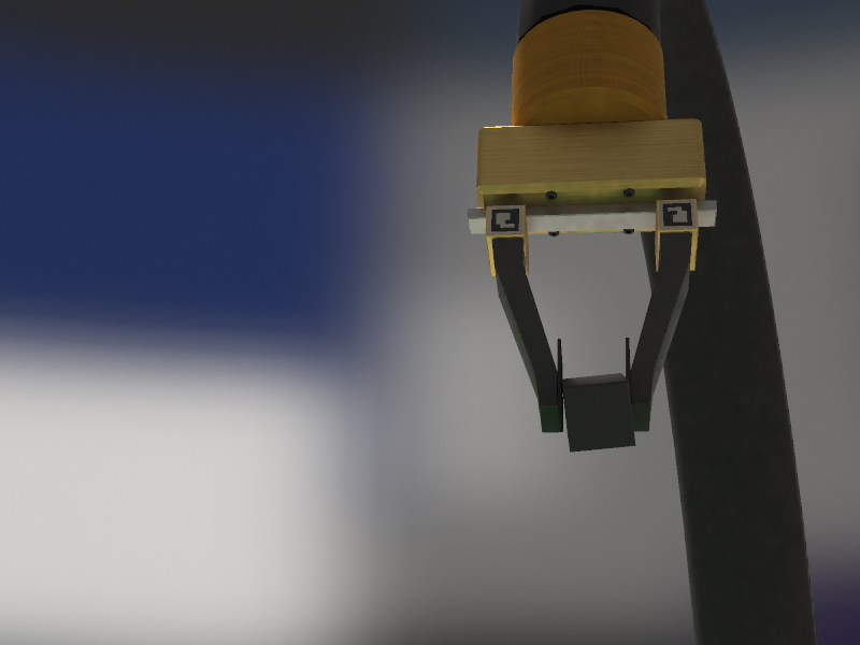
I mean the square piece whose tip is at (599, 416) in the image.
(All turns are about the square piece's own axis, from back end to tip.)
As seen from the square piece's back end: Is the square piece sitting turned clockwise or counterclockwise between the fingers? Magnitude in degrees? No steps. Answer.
Clockwise, 5°
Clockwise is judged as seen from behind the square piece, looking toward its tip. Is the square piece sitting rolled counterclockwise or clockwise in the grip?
Clockwise
